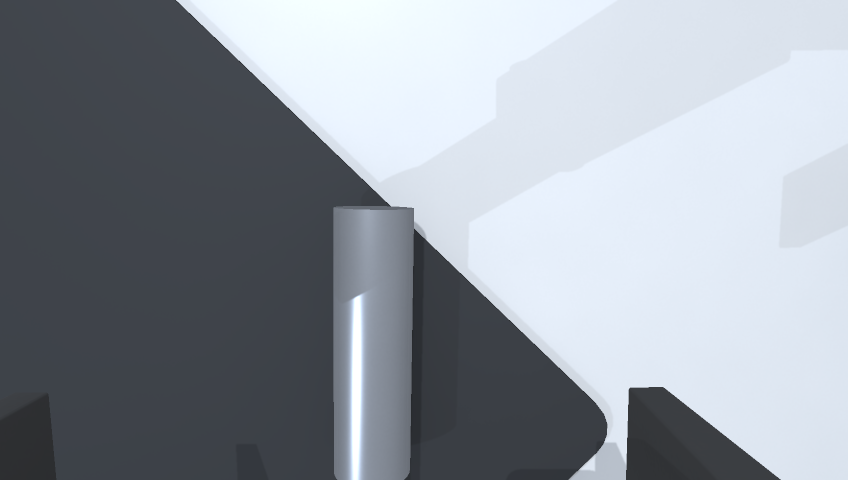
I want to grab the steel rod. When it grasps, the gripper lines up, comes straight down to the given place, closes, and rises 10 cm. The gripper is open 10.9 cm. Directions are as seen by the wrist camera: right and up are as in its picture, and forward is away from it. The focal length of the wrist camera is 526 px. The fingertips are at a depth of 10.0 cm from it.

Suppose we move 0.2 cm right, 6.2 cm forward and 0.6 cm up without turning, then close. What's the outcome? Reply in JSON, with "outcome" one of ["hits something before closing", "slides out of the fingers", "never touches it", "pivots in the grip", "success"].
{"outcome": "success"}

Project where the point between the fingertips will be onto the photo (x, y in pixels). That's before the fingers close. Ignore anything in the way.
(376, 346)

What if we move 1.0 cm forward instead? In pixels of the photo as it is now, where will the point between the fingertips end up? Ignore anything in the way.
(346, 426)

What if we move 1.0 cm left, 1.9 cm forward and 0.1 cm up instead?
(306, 409)

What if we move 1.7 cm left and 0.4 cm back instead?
(240, 452)

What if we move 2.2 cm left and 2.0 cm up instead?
(224, 339)
